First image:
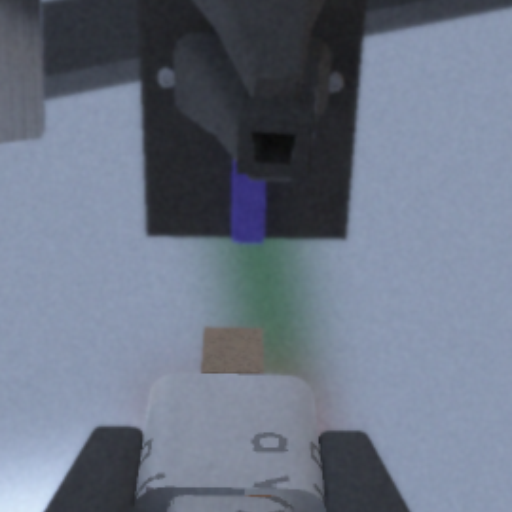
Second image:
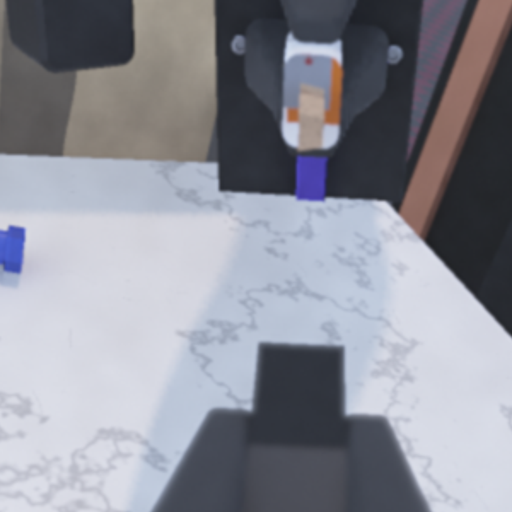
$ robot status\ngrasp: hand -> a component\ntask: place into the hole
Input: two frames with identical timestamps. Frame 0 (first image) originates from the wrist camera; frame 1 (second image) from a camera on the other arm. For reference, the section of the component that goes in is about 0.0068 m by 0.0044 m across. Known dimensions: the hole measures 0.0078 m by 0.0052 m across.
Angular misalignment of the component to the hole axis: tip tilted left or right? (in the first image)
left

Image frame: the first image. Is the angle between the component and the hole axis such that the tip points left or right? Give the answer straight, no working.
left

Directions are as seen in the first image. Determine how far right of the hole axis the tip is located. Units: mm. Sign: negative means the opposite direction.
-0.2

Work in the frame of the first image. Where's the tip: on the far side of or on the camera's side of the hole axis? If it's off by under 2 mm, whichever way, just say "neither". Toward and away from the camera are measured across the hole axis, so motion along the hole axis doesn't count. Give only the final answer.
neither
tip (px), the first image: [232, 343]
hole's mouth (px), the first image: [273, 148]
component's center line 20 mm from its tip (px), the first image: [231, 436]
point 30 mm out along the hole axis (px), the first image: [260, 215]
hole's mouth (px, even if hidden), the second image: [299, 385]
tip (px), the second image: [310, 132]
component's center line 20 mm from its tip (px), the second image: [311, 96]
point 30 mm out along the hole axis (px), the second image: [305, 253]
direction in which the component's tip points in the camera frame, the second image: [0.02, 0.62, -0.79]
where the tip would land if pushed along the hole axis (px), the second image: [301, 383]
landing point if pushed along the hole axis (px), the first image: [272, 149]

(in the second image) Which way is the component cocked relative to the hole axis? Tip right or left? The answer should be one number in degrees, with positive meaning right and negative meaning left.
0
